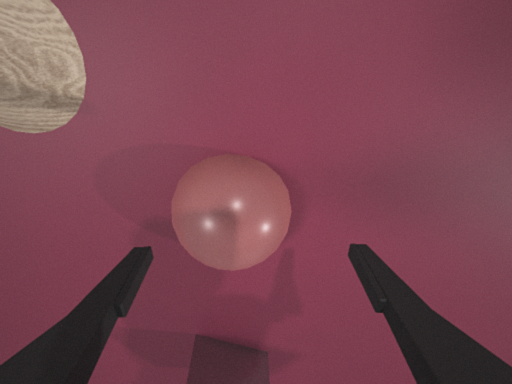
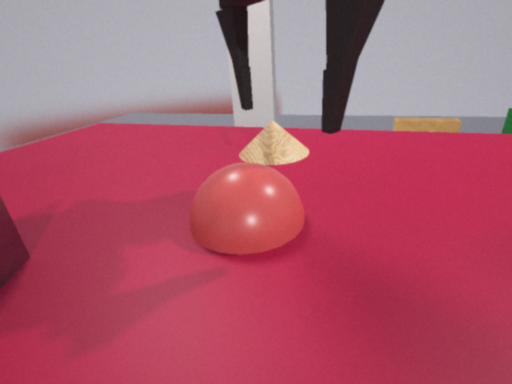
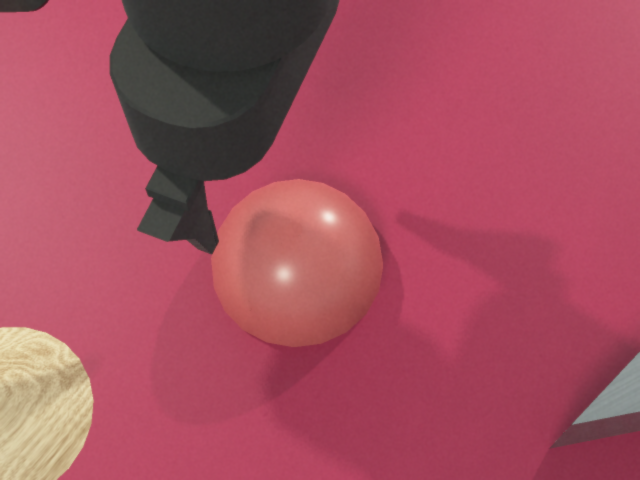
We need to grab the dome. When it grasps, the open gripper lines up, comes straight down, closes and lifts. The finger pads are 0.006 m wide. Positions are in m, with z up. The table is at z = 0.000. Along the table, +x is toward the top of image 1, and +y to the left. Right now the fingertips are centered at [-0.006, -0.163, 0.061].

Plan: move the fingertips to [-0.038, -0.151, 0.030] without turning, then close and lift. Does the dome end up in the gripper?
No

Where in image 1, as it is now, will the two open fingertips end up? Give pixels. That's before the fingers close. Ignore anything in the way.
[160, 260] and [296, 258]

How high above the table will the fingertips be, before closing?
0.030 m
